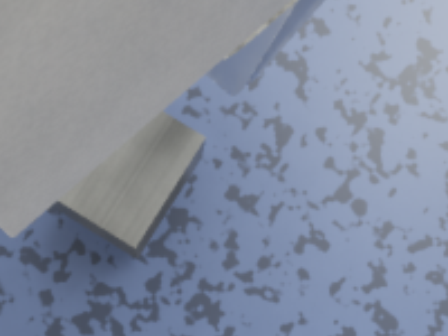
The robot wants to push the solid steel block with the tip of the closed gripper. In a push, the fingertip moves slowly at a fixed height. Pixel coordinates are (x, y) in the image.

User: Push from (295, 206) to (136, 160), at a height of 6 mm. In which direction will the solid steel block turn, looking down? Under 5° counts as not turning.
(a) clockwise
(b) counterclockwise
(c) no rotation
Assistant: b
